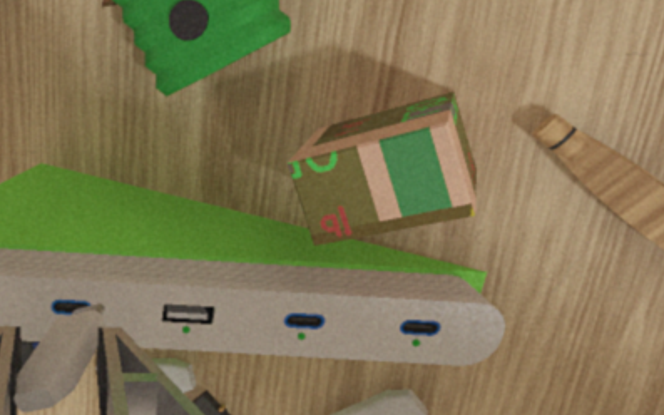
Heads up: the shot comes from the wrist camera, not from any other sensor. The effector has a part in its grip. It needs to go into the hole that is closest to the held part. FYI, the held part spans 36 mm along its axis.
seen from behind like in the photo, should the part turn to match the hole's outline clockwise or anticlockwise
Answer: clockwise
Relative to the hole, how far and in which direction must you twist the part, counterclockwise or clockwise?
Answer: Twist it 29° clockwise.
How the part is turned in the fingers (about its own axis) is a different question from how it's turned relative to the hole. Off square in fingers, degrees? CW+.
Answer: -26°
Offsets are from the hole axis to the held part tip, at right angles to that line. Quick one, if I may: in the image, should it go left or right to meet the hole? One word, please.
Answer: left
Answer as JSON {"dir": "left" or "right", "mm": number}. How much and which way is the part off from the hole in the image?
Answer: {"dir": "right", "mm": 4.2}
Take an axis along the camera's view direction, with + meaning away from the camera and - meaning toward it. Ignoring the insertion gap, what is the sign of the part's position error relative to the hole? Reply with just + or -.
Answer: -
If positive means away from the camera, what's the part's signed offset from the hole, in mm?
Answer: -3.2 mm
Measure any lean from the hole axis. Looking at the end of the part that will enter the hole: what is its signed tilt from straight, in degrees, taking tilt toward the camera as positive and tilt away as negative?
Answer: -2°
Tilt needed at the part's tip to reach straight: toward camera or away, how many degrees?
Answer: Toward, 2°
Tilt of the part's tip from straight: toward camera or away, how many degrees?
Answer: Away, 2°
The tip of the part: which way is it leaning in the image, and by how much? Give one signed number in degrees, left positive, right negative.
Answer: -19°
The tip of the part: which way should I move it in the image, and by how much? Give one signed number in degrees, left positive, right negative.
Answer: 19°
